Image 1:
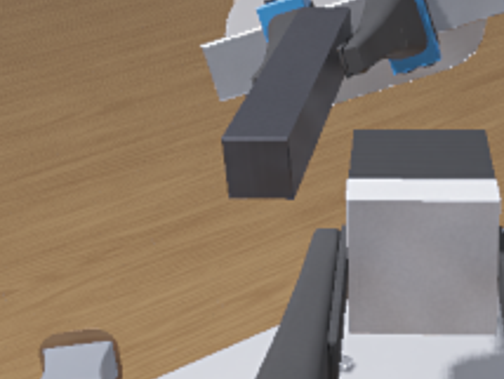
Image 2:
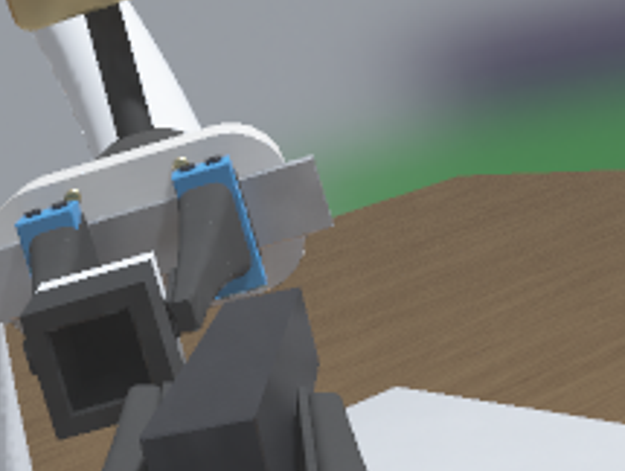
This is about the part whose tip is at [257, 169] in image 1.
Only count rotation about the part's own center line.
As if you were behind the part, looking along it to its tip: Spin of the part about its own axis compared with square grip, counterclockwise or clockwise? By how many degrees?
Counterclockwise, 15°

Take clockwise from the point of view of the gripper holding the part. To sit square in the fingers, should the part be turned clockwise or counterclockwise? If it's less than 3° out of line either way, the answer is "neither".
Clockwise
